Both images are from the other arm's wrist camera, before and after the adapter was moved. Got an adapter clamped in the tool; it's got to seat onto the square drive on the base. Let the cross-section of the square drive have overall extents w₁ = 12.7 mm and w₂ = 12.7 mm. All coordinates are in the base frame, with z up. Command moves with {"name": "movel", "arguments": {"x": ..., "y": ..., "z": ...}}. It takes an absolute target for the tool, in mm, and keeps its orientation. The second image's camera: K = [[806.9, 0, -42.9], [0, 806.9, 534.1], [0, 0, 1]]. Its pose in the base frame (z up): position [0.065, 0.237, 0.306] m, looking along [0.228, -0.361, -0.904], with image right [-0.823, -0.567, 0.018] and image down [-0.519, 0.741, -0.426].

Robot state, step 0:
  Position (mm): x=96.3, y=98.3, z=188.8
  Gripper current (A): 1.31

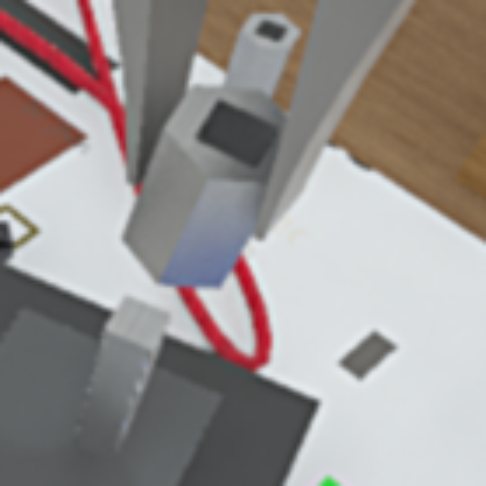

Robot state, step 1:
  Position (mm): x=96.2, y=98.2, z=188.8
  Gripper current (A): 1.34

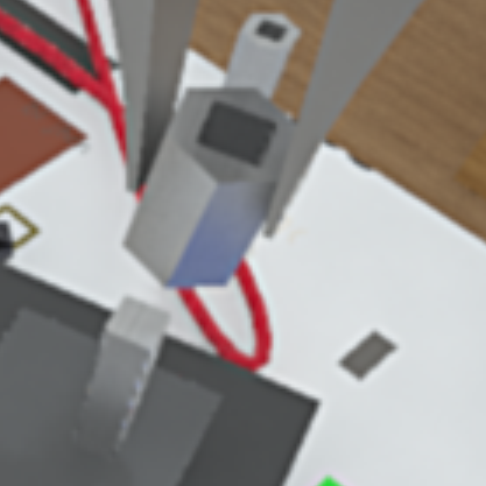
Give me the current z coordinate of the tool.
188.8 mm
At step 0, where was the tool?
x=96.3, y=98.3, z=188.8
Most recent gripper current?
1.34 A
